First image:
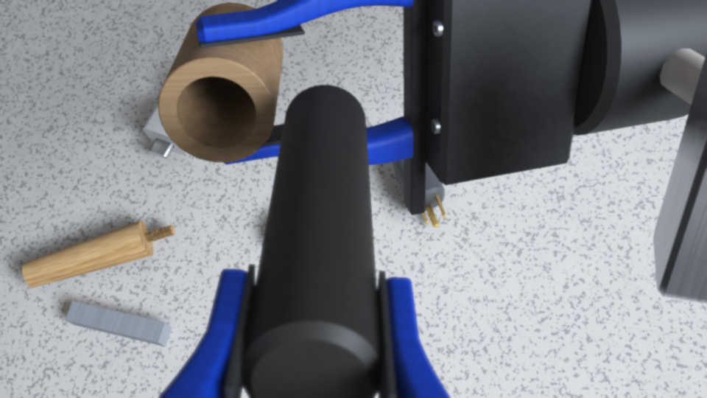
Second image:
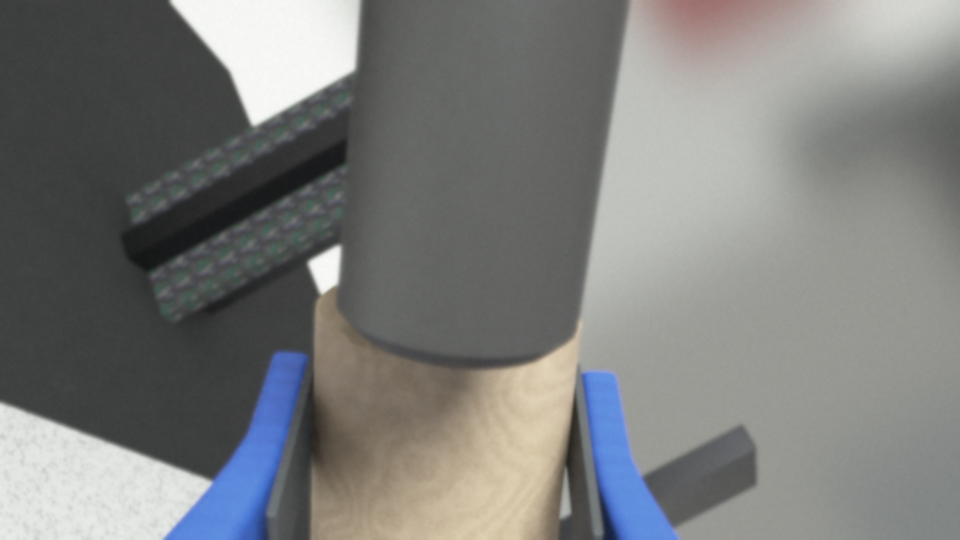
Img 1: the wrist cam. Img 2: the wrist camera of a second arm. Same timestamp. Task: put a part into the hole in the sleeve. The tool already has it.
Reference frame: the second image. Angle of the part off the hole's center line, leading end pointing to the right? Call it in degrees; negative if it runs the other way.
-2.8
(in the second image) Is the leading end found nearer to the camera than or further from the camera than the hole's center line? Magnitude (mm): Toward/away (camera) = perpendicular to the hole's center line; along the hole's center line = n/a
Nearer, 33 mm
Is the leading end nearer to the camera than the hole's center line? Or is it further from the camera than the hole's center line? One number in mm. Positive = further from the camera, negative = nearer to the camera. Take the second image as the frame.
-33
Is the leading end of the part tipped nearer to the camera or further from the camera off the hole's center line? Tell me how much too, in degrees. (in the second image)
Nearer, 1.1°
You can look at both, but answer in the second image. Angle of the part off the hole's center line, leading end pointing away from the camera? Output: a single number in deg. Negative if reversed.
-1.1
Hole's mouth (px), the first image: (216, 113)
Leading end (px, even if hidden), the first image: (325, 120)
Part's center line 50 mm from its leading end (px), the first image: (320, 209)
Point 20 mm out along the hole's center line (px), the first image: (207, 145)
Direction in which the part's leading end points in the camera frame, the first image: [-0.01, -0.51, 0.86]
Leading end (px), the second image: (455, 329)
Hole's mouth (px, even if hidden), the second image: (449, 307)
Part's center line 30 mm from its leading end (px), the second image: (493, 12)
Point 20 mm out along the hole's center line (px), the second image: (458, 159)
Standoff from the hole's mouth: 10 mm
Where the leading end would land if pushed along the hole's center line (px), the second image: (449, 421)
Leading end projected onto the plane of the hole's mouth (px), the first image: (325, 105)
